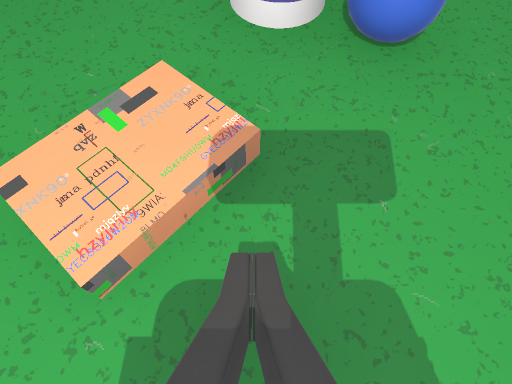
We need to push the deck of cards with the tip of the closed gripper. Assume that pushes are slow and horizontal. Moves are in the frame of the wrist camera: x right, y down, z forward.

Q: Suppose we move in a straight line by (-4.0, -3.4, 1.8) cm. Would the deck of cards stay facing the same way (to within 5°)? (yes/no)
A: yes

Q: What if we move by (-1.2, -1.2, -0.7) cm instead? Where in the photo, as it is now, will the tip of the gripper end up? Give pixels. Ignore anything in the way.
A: (213, 240)
